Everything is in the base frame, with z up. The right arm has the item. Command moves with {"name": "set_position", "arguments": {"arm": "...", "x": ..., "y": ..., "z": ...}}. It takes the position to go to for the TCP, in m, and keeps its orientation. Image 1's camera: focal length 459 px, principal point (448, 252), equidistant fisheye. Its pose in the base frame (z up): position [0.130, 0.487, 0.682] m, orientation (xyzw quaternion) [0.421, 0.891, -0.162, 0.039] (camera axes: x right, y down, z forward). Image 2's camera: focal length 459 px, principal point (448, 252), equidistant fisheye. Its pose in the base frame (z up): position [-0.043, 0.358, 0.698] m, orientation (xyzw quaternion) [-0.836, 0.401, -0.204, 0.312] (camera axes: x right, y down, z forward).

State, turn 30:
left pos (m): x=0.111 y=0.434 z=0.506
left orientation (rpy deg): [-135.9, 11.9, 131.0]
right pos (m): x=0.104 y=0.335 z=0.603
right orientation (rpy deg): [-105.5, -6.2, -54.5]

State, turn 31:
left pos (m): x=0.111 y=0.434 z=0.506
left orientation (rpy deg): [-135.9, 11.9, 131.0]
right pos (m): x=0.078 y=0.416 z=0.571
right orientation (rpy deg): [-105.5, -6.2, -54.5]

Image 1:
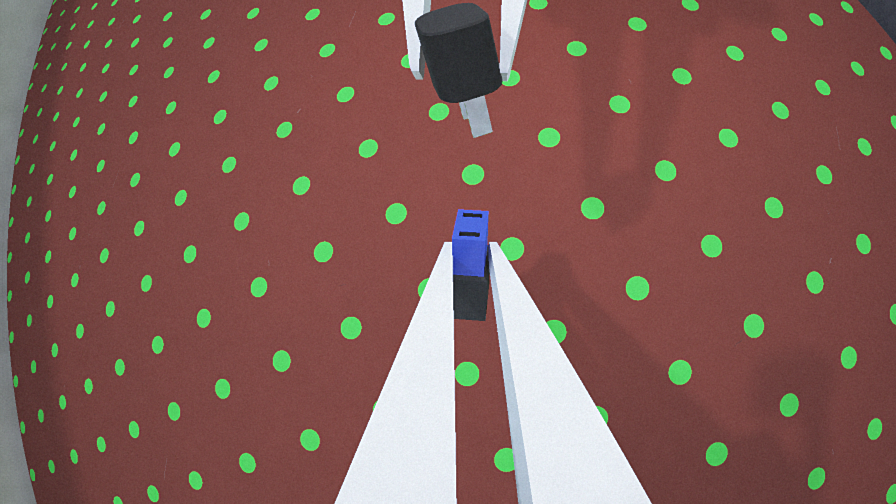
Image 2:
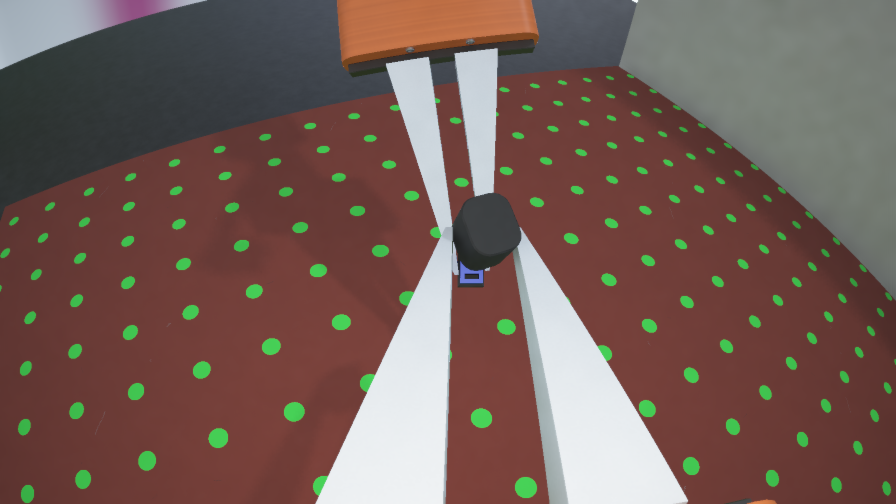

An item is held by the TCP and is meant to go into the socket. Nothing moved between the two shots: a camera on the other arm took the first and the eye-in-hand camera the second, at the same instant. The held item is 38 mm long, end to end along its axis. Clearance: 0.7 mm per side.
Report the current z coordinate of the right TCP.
0.571 m

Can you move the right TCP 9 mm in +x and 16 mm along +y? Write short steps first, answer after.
Now at x=0.078 y=0.416 z=0.571
Move by x=0.009 y=0.016 z=0.000
x: 0.078 + 0.009 = 0.087
y: 0.416 + 0.016 = 0.432
z: 0.571 + 0.000 = 0.571
Answer: {"name": "set_position", "arguments": {"arm": "right", "x": 0.087, "y": 0.432, "z": 0.571}}

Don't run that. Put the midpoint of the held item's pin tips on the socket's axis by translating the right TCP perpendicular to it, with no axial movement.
{"name": "set_position", "arguments": {"arm": "right", "x": 0.078, "y": 0.413, "z": 0.570}}

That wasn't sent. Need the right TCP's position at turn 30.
x=0.104 y=0.335 z=0.603
